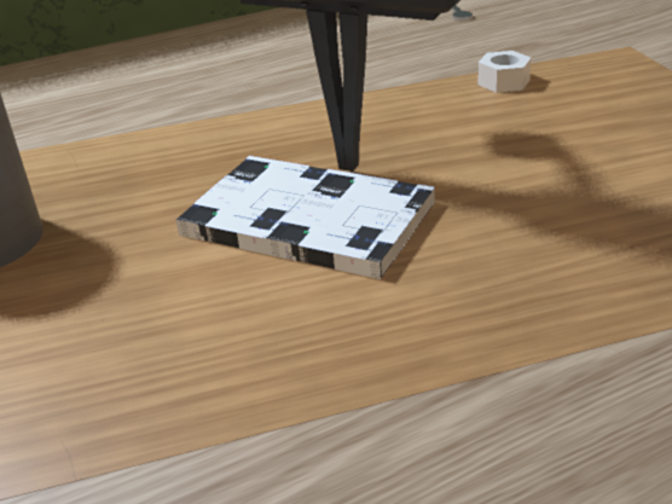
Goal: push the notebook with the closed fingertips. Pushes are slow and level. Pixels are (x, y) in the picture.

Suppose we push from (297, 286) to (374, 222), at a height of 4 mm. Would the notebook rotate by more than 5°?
Yes.
